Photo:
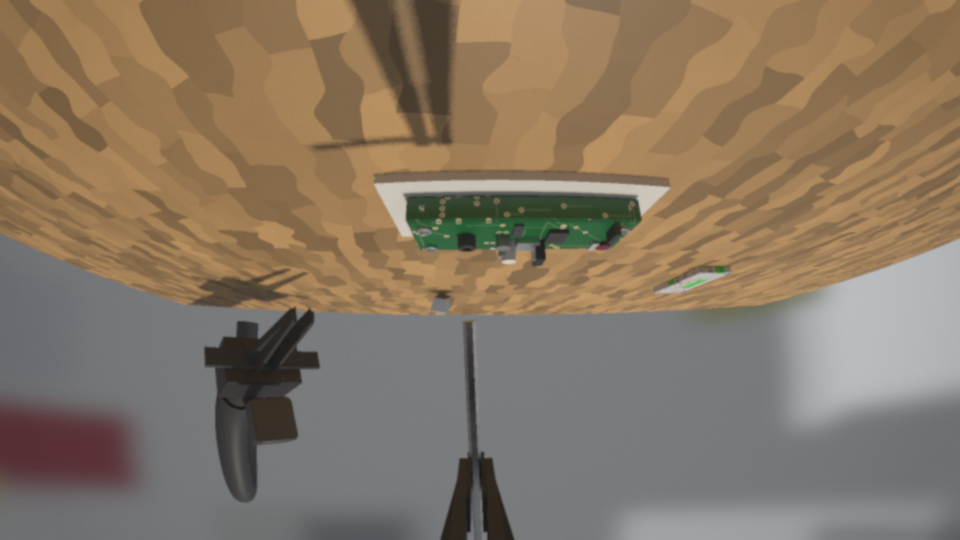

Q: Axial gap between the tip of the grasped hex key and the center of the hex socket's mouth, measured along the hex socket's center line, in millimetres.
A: 28 mm

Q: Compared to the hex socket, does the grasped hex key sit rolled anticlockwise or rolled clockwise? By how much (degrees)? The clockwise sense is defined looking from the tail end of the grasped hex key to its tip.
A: Hard to tell from this view: somewhere between 23° clockwise and 14° anticlockwise. A closer look or another angle would help.

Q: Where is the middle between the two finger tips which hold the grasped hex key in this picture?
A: (476,467)

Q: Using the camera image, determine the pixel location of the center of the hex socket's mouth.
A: (466,249)

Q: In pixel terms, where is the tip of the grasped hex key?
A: (469,320)

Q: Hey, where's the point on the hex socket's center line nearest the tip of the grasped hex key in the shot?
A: (467,330)

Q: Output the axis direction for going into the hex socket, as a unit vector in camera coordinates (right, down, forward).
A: [-0.02, -0.97, 0.25]

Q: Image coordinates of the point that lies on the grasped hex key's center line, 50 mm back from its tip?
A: (476,492)

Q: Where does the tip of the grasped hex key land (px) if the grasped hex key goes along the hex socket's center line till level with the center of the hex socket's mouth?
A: (468,216)

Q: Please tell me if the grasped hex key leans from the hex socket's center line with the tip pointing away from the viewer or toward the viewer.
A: toward

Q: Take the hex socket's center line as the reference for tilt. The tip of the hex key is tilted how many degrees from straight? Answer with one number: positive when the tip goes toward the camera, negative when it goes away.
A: +12°

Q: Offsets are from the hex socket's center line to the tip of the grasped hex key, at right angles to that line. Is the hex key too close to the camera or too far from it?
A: Too close

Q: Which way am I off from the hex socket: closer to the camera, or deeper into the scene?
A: Closer to the camera.
